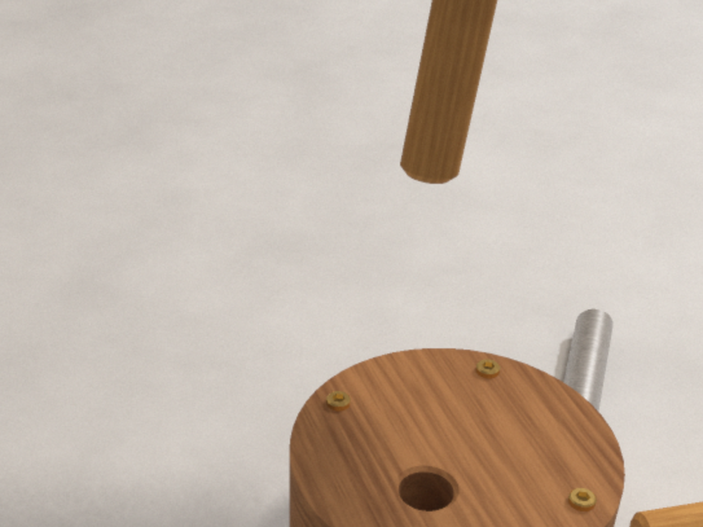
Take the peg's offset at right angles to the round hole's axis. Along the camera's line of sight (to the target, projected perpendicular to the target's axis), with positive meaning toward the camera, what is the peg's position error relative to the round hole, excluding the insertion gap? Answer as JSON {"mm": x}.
{"mm": -3}
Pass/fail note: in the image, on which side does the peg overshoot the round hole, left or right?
Left
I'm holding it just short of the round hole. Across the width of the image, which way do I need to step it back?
To the right.
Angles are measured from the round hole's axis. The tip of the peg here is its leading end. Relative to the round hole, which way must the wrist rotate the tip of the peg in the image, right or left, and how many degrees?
Right, 6 degrees
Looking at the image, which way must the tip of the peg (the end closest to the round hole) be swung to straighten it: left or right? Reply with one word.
right
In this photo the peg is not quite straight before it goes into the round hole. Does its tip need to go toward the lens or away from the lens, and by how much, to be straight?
Away from the lens, 11°
